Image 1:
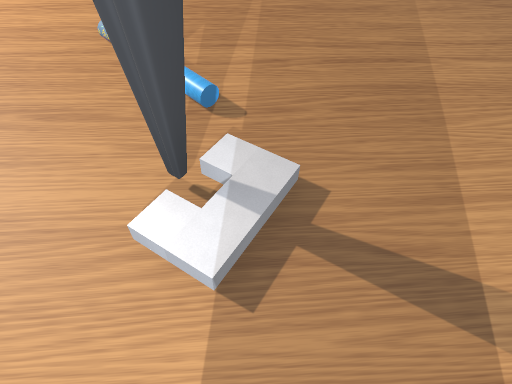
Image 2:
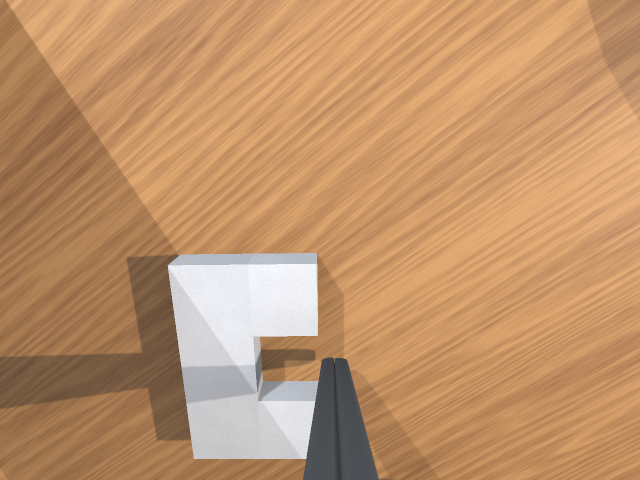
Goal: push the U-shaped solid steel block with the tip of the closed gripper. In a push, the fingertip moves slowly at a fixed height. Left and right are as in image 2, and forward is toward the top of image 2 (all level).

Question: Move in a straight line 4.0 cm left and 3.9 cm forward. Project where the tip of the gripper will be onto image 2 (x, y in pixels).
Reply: (214, 260)

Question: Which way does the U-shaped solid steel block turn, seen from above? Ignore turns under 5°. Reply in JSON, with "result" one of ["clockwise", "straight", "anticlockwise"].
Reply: {"result": "anticlockwise"}
